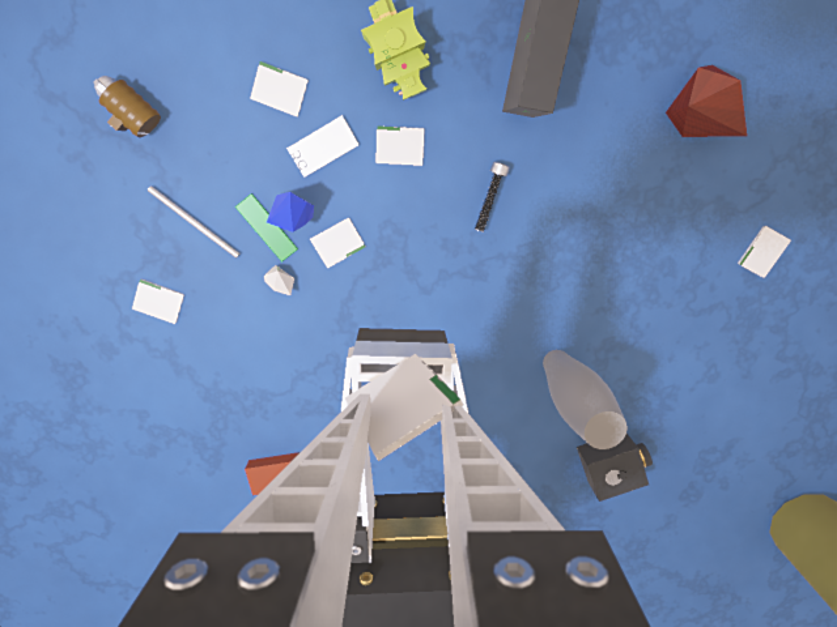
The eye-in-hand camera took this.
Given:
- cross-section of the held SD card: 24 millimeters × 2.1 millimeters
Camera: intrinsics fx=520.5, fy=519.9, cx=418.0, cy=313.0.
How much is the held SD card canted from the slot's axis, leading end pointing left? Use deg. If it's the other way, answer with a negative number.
+18
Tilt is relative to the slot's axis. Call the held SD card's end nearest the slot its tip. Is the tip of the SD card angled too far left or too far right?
Too far left
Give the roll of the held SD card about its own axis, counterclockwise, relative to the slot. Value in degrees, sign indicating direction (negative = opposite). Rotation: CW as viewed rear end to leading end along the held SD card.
+29
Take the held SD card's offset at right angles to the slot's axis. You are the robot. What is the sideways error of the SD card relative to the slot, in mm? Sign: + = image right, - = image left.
-6 mm
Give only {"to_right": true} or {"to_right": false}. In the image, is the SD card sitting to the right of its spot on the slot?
{"to_right": false}
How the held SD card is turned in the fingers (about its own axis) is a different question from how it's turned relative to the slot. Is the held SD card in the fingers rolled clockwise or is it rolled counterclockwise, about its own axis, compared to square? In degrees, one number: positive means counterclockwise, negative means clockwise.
+26
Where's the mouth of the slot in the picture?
(402, 369)
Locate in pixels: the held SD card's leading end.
(381, 378)
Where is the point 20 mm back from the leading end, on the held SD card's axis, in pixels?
(404, 407)
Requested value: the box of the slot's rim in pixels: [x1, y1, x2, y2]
[360, 364, 443, 375]
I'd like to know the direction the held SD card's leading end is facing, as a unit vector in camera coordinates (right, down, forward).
[-0.35, -0.27, 0.90]
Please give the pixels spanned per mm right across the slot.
3.3
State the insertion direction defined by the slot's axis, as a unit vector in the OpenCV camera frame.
[-0.04, -0.27, 0.96]
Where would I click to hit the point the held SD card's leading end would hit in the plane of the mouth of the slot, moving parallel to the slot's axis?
(382, 369)
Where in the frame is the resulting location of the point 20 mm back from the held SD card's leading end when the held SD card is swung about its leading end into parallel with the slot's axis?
(379, 409)
